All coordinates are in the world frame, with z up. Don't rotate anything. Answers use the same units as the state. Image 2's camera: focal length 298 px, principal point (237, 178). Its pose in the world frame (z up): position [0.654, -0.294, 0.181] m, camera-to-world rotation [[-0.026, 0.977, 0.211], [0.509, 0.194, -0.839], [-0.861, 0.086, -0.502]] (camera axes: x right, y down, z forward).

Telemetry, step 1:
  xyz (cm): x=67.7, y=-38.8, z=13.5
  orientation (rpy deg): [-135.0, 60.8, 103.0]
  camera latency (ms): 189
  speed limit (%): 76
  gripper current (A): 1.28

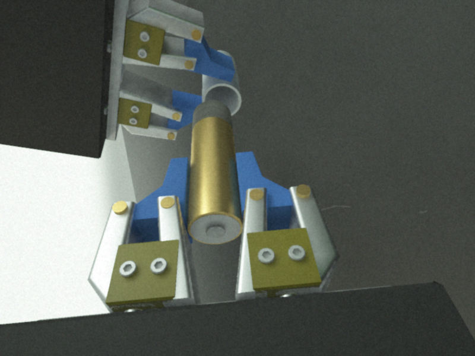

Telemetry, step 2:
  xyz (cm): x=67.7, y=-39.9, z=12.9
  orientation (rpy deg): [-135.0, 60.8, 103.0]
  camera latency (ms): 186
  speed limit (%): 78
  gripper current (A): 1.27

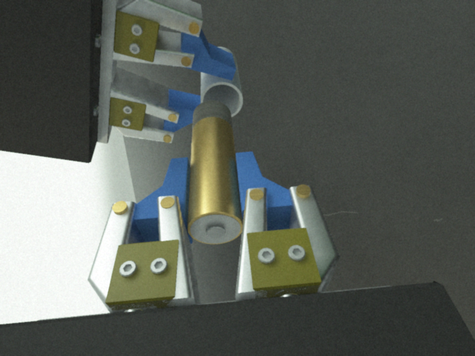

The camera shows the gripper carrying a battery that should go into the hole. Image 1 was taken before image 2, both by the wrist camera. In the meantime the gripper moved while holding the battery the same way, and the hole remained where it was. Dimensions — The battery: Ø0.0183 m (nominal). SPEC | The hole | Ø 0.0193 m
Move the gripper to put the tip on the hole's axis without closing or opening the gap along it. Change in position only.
x=0.1, y=0.2, z=-0.5
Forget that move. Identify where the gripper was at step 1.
x=67.7, y=-38.8, z=13.5
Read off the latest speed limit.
78%
